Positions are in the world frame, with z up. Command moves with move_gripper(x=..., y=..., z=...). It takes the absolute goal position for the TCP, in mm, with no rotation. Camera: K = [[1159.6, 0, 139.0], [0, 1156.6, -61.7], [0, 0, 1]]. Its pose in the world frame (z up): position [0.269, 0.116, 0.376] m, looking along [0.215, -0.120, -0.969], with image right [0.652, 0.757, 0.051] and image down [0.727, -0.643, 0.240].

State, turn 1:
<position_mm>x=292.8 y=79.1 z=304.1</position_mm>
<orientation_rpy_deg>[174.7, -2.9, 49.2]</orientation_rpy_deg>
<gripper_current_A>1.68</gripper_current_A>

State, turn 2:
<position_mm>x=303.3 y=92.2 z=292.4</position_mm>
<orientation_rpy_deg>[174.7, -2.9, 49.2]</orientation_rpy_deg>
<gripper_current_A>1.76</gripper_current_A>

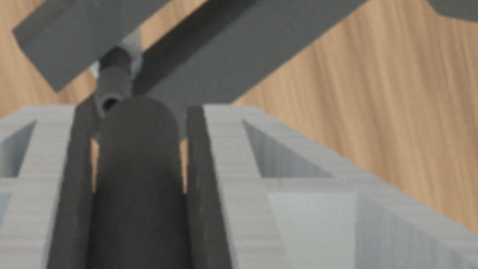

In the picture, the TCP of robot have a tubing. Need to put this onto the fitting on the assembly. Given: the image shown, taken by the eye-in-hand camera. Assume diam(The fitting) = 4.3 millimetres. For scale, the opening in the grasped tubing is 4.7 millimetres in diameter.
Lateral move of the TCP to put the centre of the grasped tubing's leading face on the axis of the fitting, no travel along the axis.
move_gripper(x=303.9, y=87.6, z=292.6)
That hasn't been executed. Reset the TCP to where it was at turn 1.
move_gripper(x=292.8, y=79.1, z=304.1)
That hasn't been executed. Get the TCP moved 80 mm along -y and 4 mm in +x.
move_gripper(x=307.3, y=12.2, z=292.4)
